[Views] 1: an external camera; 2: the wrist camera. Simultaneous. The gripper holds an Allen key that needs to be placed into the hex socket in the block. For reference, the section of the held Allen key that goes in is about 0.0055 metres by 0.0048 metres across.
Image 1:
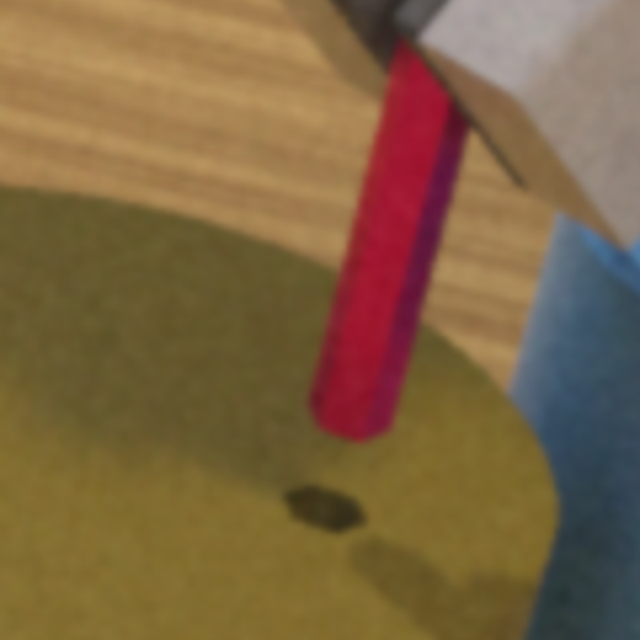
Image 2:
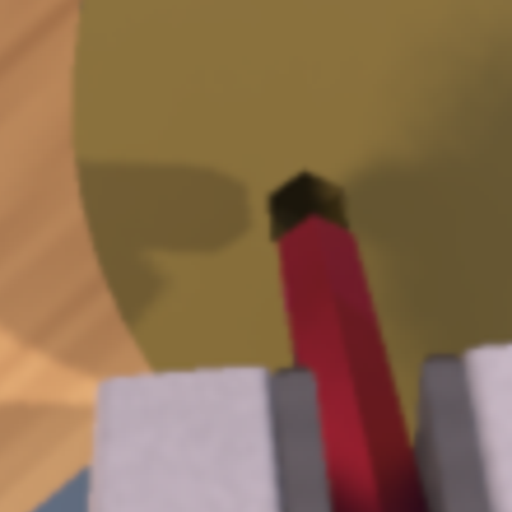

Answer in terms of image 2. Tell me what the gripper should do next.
It's lined up and straight, so push it straight in.
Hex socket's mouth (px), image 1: (324,509)
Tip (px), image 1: (347,423)
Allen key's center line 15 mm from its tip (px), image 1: (400,216)
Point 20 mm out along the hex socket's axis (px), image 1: (395,237)
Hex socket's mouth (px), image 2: (308,214)
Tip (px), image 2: (317,258)
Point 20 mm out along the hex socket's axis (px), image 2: (340,365)
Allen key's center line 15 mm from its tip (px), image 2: (343,379)
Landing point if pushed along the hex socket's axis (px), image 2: (308,215)
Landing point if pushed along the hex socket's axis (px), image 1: (325,509)
